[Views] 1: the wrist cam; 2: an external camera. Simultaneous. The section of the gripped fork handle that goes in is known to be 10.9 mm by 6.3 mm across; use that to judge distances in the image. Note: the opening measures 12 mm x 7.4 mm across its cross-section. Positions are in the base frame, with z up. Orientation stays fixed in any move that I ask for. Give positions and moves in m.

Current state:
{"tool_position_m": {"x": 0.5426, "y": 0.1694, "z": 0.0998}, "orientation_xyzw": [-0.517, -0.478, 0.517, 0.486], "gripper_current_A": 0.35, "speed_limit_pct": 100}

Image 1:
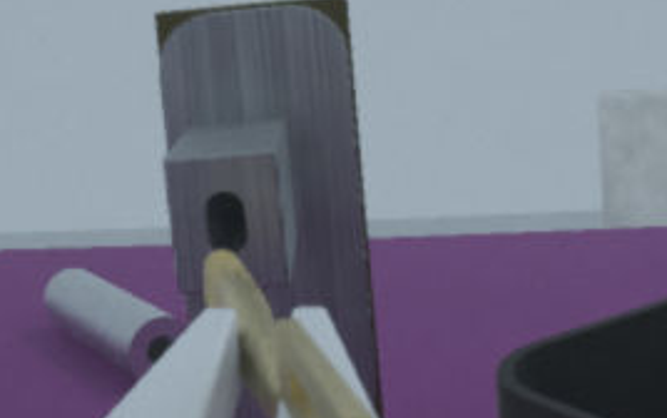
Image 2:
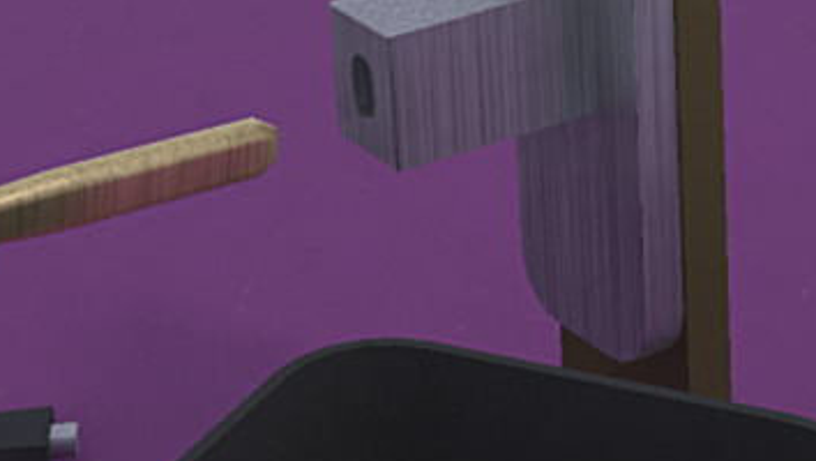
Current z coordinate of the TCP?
0.0998 m
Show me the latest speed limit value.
100%
